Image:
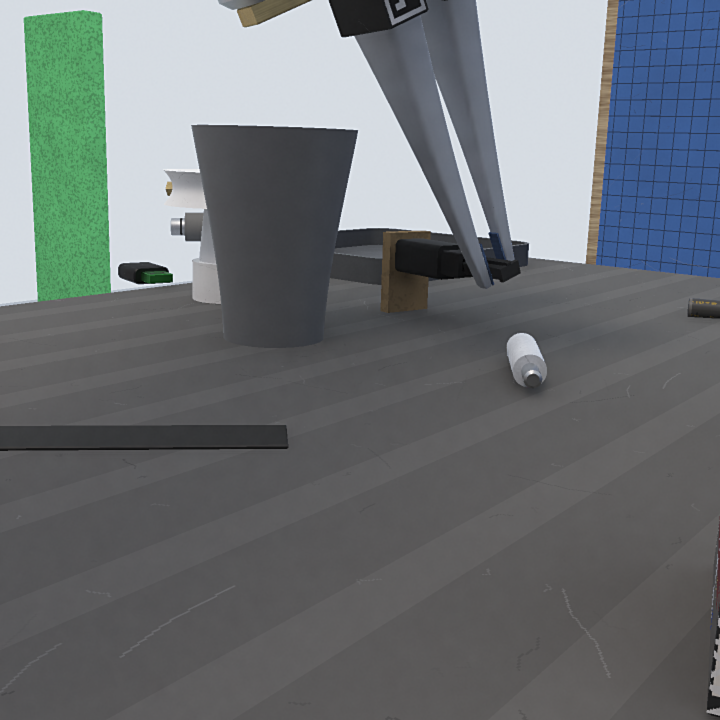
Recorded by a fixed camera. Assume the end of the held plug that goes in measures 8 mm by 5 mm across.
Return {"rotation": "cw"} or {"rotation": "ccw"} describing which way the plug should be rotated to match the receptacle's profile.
{"rotation": "cw"}
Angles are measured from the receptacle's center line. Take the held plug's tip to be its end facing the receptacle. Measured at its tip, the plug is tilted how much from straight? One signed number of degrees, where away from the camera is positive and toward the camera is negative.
+3°
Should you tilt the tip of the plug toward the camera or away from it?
toward
